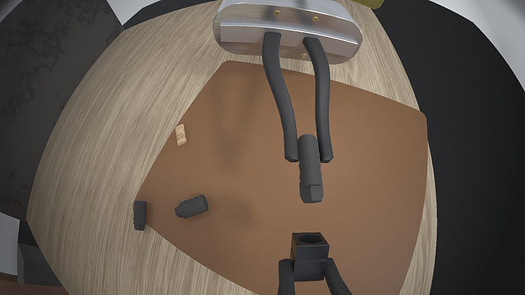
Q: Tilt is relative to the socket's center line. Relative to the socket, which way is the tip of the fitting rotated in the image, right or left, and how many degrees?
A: Right, 7 degrees
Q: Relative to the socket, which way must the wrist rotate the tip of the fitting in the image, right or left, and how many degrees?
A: Left, 7 degrees
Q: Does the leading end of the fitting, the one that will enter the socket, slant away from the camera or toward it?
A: toward
